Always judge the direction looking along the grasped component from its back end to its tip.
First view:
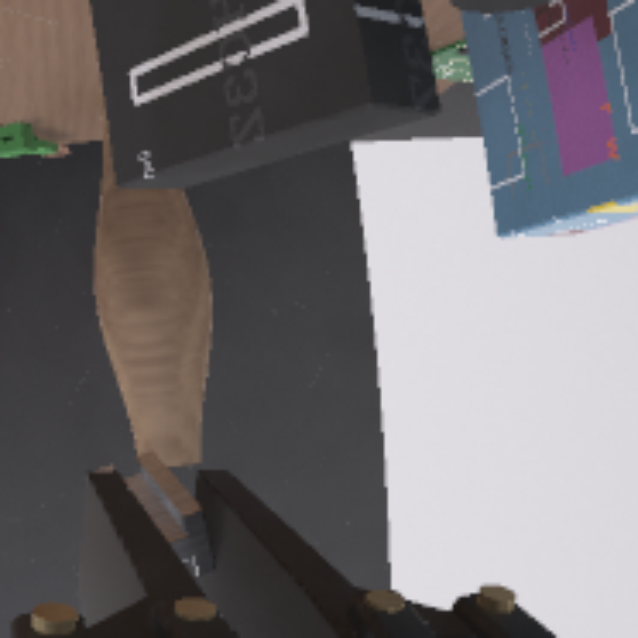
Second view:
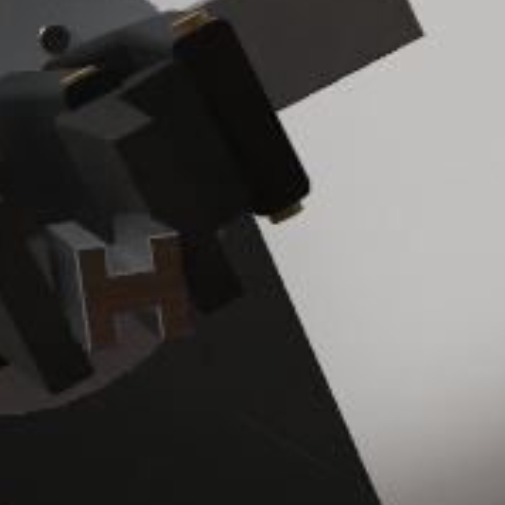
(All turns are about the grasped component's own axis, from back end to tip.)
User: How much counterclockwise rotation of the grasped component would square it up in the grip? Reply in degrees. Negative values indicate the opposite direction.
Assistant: -19

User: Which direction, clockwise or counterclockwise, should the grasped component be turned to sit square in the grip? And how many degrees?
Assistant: Clockwise, 19°
